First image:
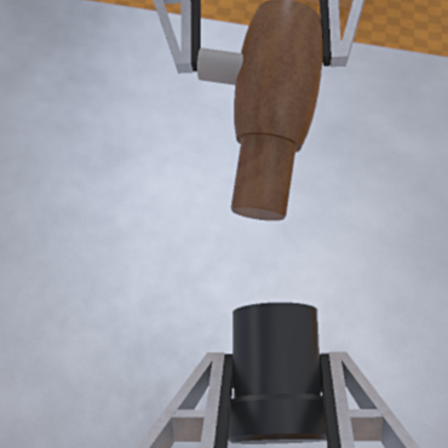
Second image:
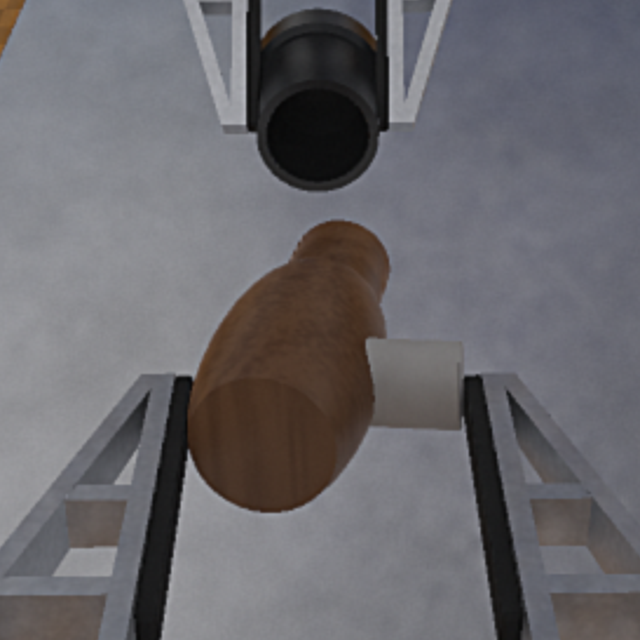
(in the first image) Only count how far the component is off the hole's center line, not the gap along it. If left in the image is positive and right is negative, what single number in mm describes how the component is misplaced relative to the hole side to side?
+3 mm
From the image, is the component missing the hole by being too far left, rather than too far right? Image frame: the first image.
Yes
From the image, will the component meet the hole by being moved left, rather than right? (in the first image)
No
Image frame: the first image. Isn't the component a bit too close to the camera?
No
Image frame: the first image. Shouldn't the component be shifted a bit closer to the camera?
Yes
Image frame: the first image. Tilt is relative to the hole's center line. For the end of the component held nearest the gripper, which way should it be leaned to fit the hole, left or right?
left
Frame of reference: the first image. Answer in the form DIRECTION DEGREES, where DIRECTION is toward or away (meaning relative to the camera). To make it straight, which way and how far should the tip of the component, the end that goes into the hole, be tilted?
toward 8
